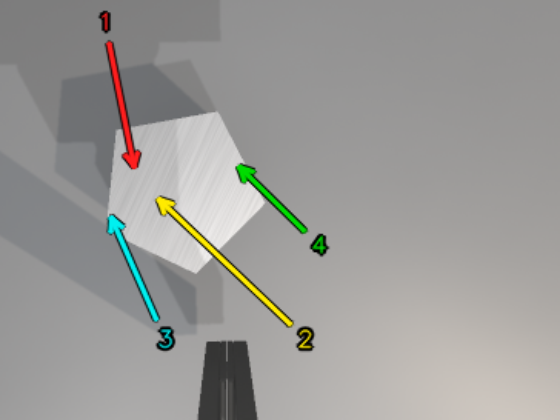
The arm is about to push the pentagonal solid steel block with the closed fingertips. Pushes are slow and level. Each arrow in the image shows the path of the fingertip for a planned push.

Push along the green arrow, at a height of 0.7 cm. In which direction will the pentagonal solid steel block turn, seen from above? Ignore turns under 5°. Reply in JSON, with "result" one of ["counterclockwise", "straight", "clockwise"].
{"result": "counterclockwise"}
